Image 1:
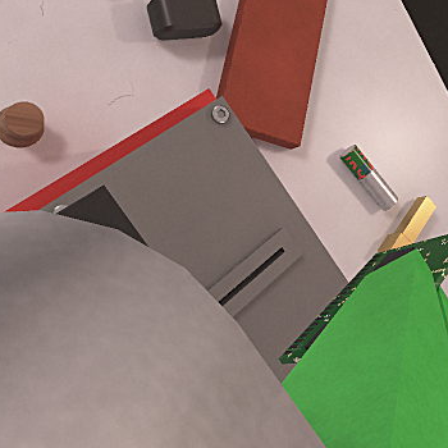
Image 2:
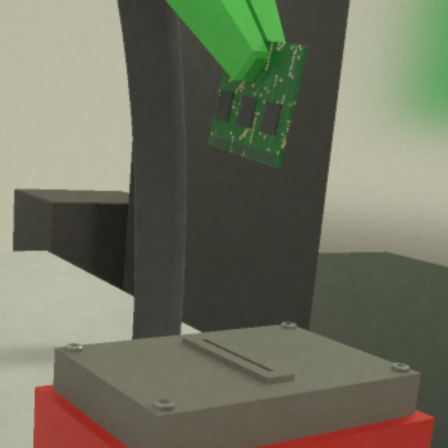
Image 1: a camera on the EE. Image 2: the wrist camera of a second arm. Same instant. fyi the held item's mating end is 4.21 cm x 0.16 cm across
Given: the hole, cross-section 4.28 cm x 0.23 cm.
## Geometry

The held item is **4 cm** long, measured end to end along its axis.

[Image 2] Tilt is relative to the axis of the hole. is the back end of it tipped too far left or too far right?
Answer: right
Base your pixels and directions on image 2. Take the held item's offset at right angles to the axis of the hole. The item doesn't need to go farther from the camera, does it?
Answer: No, it doesn't.
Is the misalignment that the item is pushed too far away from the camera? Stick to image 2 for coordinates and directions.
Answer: Yes
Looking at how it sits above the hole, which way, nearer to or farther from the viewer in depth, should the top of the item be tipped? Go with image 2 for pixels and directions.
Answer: Away from the viewer
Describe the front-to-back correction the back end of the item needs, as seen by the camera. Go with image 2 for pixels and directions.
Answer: Leaning away from the camera
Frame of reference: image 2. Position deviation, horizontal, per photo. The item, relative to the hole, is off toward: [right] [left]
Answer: Left
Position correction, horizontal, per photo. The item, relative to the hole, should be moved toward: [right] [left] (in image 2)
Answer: Right
